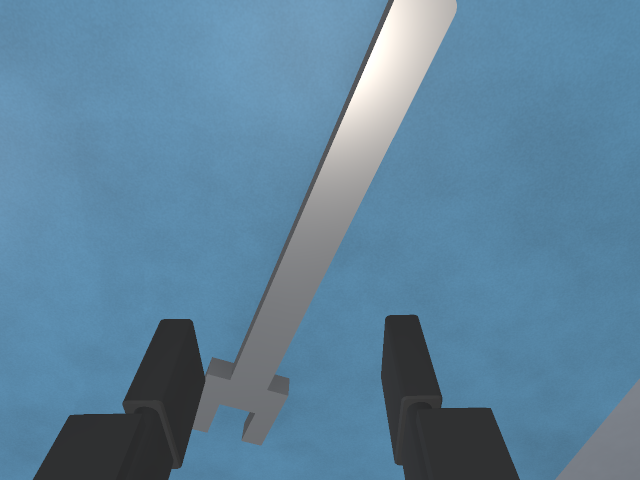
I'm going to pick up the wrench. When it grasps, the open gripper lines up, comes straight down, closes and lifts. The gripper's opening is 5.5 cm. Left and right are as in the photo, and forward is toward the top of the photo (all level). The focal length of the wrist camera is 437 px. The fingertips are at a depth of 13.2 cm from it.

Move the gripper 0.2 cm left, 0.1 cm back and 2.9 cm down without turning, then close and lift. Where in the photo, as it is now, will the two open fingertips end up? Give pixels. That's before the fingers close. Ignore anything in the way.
(212, 294) and (365, 291)

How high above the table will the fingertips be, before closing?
0.6 cm

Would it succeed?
Yes
